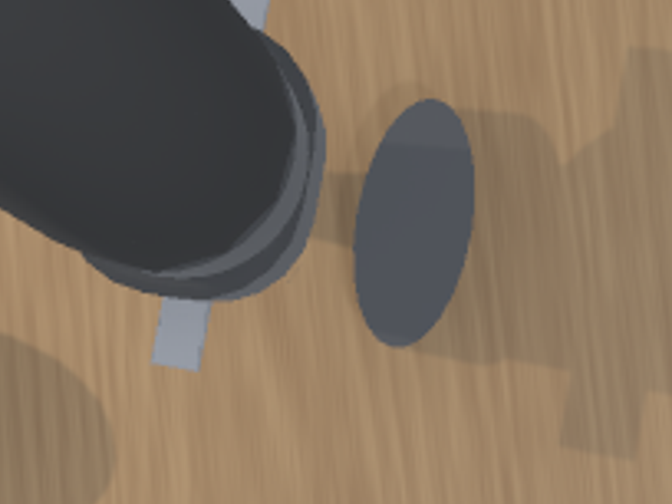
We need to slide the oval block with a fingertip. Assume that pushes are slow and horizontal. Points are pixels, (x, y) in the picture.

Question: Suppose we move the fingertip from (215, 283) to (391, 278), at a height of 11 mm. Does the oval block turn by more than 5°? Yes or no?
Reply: Yes
